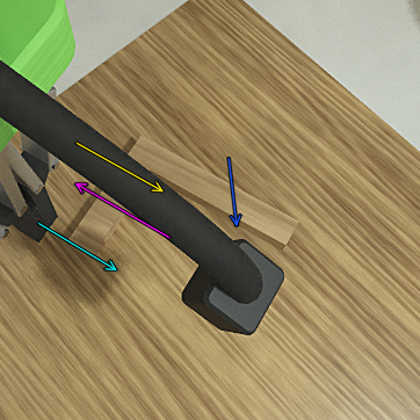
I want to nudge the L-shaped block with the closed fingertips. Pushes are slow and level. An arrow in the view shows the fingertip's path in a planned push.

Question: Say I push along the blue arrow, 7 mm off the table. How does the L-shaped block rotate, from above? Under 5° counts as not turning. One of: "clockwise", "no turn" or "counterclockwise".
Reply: clockwise
